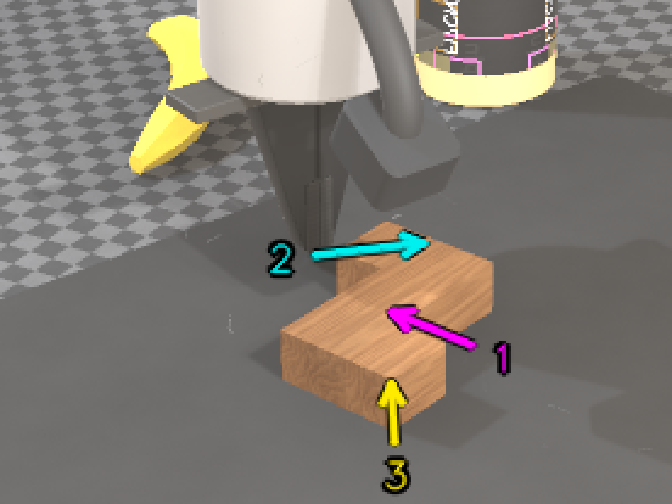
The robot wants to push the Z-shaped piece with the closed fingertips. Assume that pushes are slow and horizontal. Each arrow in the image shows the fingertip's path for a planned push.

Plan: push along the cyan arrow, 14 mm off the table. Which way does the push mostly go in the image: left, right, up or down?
right

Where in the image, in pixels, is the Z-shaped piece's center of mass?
(389, 320)

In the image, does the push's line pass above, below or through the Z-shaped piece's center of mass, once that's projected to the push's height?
Above it

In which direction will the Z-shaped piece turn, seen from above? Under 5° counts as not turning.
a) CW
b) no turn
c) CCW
a
